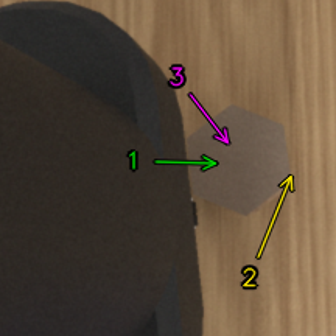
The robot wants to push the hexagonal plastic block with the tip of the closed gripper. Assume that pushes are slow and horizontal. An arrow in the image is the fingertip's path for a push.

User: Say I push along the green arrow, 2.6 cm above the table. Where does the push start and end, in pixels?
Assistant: From (155, 161) to (215, 163)

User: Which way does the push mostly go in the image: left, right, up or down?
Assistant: right

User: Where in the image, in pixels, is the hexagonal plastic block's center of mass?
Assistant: (243, 164)

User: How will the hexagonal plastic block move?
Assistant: It slides along with almost no turn.
